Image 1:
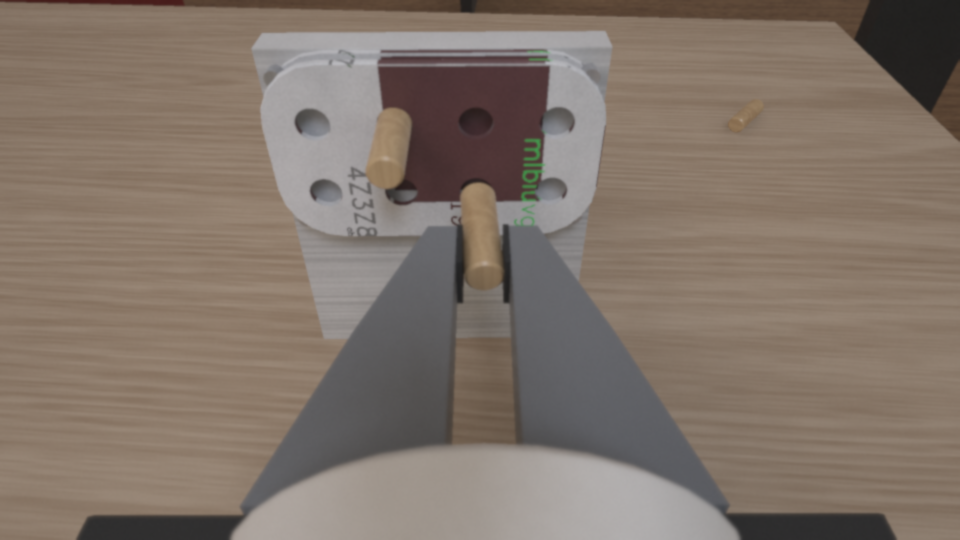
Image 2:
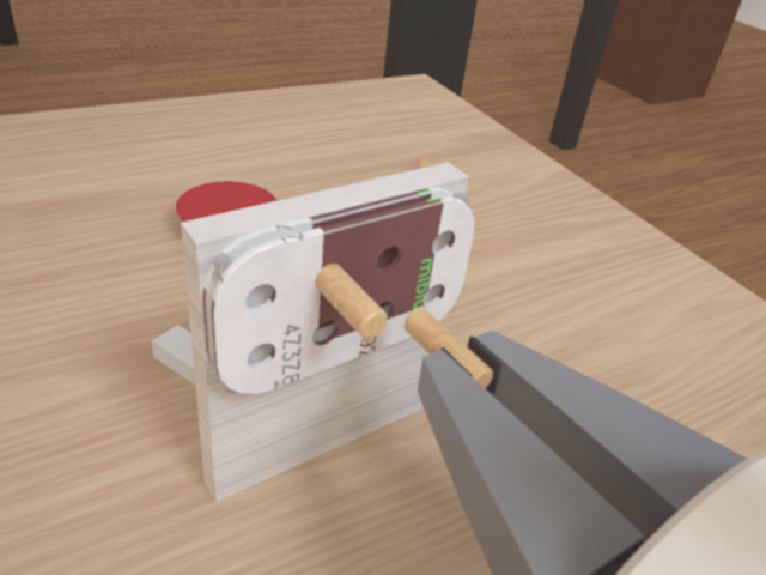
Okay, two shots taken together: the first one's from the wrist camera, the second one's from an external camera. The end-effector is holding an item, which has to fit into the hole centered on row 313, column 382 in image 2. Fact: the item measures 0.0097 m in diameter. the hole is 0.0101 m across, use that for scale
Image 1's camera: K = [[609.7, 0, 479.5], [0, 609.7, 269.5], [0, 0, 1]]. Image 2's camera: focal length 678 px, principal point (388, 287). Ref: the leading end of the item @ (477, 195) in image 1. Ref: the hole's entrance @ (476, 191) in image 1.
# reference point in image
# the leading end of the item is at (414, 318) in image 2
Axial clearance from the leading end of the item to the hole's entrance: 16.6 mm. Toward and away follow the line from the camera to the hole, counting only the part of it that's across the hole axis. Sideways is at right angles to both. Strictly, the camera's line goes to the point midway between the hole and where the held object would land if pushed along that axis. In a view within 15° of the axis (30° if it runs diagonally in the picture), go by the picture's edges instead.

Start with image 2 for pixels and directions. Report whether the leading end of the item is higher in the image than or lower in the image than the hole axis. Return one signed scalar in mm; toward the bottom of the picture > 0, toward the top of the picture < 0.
-6
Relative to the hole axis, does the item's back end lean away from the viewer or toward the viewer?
away
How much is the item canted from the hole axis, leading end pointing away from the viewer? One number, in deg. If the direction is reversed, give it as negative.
-3
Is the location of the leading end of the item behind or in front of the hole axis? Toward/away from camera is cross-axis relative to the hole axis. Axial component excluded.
in front
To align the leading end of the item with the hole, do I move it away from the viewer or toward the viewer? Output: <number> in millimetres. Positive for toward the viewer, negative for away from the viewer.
-7
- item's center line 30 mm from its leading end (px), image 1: (484, 269)
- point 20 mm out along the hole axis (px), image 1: (476, 231)
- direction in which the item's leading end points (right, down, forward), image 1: [-0.05, -0.69, 0.73]
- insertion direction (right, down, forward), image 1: [-0.01, -0.66, 0.75]
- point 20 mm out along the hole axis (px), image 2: (415, 347)
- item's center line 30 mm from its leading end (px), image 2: (475, 376)
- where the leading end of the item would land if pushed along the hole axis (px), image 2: (386, 291)
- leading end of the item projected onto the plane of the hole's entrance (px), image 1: (477, 164)
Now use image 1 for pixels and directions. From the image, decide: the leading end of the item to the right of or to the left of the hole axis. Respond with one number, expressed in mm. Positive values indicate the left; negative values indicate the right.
0
